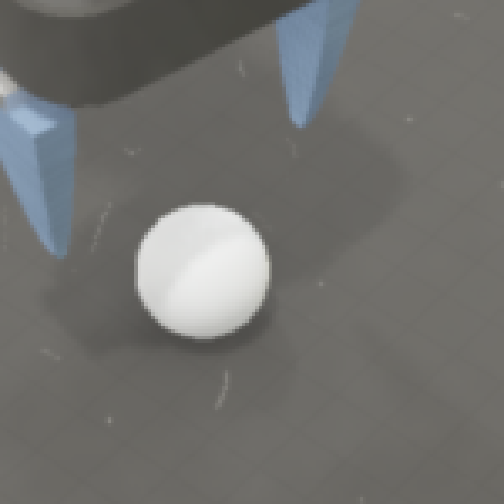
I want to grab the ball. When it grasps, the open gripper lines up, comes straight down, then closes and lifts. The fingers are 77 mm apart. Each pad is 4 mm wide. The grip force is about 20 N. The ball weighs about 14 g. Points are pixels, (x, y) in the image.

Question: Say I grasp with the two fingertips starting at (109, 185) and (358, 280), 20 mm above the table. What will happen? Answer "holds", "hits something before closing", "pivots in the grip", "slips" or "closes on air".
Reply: slips
